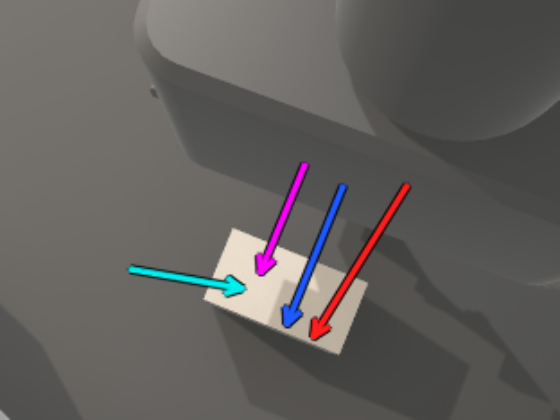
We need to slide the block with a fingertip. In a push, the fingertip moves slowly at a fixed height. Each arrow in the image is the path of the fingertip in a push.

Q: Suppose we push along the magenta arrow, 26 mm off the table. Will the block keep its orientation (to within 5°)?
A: No.
